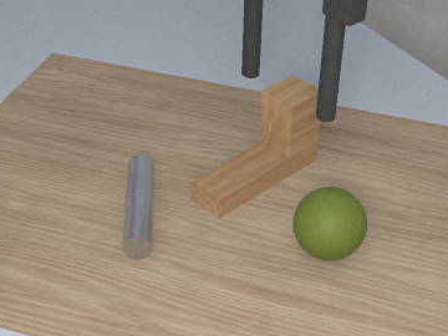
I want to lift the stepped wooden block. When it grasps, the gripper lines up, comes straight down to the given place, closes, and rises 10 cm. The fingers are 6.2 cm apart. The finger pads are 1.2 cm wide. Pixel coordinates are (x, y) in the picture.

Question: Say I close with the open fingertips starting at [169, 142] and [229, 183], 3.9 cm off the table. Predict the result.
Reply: The fingers miss it, and close on air.
